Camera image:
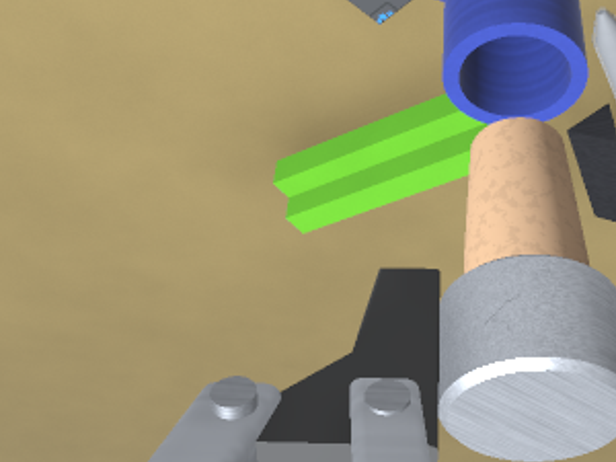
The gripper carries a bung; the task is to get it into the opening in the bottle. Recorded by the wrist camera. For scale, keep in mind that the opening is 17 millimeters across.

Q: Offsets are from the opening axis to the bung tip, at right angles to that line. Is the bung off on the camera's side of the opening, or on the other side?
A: the other side

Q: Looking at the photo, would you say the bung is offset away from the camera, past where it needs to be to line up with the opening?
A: Yes

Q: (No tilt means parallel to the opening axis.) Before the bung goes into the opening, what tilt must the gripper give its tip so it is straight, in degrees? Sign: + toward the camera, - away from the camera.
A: +3°

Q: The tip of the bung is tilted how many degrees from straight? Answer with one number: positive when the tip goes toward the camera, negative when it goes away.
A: -3°
